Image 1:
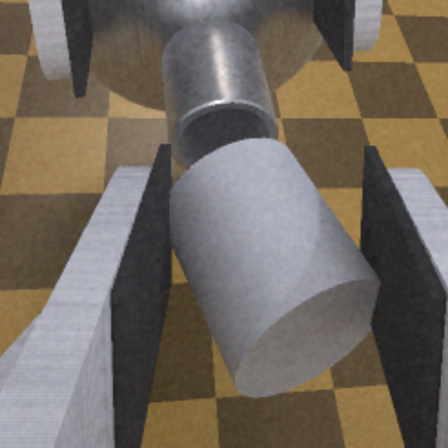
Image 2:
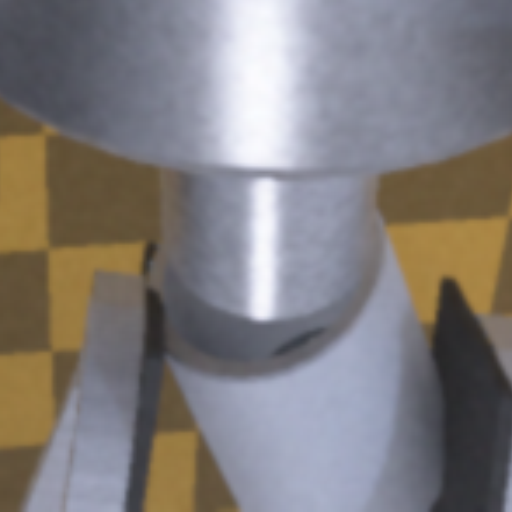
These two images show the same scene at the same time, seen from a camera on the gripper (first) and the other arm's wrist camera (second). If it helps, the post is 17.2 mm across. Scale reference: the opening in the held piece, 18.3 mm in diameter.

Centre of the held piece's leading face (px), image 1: x=229, y=191
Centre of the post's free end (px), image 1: x=224, y=141
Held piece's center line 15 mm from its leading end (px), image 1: x=277, y=275
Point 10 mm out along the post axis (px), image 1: x=233, y=193
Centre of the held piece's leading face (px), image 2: x=263, y=262
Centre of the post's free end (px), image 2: x=267, y=230
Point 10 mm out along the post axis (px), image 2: x=266, y=317
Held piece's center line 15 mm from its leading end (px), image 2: x=311, y=374
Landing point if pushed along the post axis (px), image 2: x=264, y=200
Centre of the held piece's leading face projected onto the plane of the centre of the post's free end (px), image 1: x=223, y=155
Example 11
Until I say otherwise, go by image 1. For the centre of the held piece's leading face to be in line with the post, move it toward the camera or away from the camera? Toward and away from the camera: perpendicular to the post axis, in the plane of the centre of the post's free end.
Toward
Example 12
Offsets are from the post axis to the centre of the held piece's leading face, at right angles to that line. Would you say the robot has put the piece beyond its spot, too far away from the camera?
Yes
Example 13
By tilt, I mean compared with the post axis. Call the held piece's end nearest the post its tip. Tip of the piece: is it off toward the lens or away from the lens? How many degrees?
Toward the lens, 3°
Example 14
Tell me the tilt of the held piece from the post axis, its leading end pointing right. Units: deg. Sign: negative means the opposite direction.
-17
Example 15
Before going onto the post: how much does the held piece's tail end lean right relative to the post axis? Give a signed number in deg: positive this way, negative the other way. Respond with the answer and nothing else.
17
